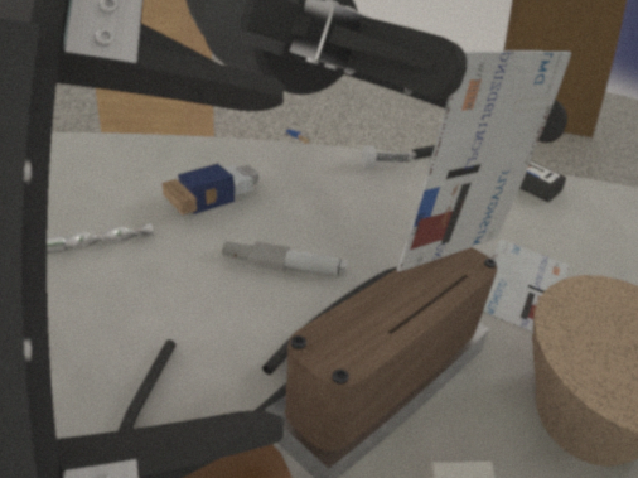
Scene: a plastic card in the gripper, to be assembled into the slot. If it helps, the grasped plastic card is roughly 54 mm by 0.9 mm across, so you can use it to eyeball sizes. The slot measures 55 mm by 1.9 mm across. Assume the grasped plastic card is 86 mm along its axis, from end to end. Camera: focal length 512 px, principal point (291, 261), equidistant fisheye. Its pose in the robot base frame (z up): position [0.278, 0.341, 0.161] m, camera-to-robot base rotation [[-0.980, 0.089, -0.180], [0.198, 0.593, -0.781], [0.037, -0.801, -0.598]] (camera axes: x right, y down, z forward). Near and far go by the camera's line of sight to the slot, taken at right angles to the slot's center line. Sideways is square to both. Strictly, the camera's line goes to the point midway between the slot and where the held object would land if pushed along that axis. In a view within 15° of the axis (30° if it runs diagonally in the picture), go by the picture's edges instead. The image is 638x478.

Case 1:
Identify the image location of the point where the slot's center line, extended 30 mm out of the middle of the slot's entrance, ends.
(447, 241)

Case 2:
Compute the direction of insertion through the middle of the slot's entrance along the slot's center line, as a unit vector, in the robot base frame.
[0.00, 0.00, -1.00]

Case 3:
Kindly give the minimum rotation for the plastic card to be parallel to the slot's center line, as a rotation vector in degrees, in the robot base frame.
[8, 1, 0]

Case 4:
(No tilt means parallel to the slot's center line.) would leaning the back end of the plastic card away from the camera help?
yes

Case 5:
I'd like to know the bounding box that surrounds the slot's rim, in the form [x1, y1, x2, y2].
[388, 274, 467, 334]

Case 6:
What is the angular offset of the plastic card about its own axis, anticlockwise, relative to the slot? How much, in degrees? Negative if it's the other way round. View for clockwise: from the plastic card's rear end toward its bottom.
-15

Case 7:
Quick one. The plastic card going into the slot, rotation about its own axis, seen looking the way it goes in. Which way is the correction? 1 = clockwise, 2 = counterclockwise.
2

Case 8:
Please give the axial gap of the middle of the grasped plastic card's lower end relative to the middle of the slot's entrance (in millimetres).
19.7

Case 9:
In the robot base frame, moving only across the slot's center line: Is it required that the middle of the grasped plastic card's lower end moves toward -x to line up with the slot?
No

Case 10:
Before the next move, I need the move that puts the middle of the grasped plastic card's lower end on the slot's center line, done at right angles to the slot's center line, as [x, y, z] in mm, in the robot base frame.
[6.9, 5.5, 0.0]

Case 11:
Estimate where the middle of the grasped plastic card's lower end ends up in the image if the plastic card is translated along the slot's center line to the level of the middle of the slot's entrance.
(440, 291)

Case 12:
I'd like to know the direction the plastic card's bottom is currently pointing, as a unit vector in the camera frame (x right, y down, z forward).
[-0.08, 0.71, 0.70]

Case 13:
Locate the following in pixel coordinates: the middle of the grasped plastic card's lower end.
(451, 253)

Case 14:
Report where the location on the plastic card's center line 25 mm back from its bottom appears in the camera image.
(470, 204)

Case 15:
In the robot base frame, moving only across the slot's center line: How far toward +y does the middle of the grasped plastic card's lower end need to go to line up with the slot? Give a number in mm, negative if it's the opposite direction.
5.5

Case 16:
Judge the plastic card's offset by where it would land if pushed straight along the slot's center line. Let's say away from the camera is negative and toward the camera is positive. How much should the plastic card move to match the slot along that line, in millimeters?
+8.4 mm

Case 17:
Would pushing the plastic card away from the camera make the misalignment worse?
Yes

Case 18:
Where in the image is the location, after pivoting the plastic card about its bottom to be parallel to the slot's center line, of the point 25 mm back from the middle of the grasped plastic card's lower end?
(464, 199)

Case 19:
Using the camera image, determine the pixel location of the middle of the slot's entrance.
(431, 302)
